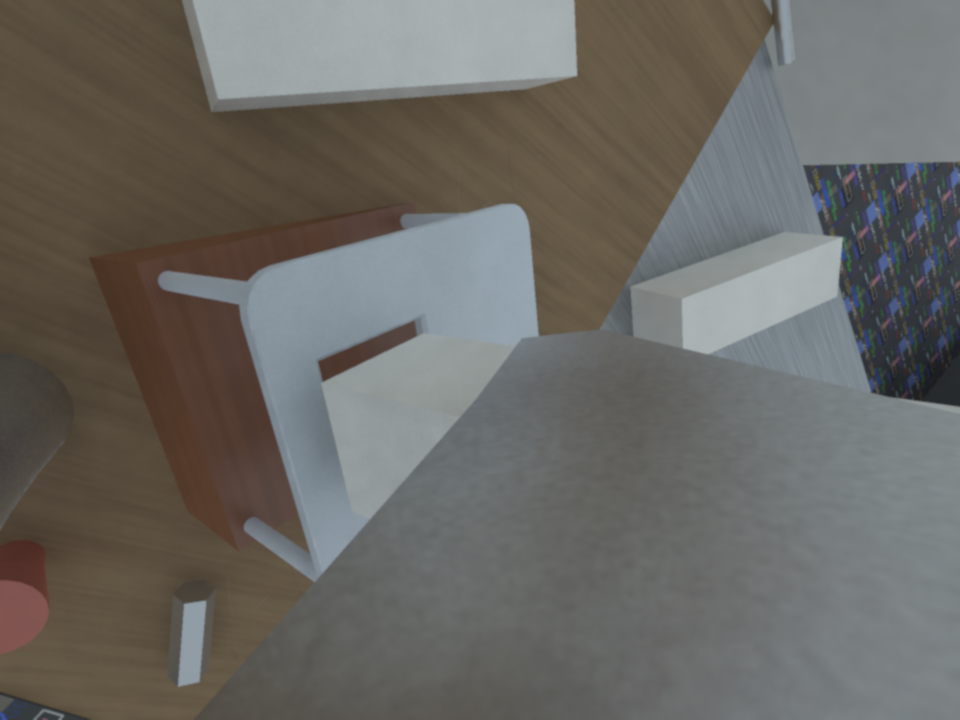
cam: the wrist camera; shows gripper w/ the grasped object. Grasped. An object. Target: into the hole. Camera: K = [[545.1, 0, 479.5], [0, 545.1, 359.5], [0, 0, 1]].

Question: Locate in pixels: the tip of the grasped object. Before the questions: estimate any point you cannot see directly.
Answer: (389, 418)
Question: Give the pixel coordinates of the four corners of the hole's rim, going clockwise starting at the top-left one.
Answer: (320, 362), (423, 317), (441, 425), (350, 483)
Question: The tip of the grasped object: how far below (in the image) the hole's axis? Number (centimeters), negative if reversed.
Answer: 0.5
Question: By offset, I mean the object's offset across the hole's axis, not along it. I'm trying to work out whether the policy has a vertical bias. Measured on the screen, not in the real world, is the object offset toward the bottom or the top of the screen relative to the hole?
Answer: Bottom
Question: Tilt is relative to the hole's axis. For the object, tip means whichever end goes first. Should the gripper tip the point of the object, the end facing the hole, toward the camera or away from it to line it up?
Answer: Away from it
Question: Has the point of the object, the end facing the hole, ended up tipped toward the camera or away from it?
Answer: Toward the camera
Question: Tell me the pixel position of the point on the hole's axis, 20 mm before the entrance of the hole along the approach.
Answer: (445, 415)
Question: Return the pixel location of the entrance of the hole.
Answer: (388, 397)
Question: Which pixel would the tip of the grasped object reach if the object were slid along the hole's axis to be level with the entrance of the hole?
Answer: (369, 411)
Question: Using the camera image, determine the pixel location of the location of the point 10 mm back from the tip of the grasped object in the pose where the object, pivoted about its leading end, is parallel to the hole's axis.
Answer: (418, 428)
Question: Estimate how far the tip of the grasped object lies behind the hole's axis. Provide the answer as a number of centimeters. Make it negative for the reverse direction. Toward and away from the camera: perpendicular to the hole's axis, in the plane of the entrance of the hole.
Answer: -0.4
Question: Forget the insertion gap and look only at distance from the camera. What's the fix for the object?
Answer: Move it away from the camera.
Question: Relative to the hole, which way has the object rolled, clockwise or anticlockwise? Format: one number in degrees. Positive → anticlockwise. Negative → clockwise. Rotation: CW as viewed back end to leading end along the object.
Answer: -1
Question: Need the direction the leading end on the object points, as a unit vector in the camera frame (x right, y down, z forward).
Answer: [-0.80, -0.13, 0.58]
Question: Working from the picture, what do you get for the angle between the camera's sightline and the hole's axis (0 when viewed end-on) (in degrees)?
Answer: 43
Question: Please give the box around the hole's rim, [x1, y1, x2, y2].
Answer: [320, 317, 441, 483]
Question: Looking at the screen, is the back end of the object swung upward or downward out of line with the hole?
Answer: upward
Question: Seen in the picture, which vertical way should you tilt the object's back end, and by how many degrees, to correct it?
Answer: Down, 3°
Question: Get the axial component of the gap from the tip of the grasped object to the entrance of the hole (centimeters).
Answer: 0.7
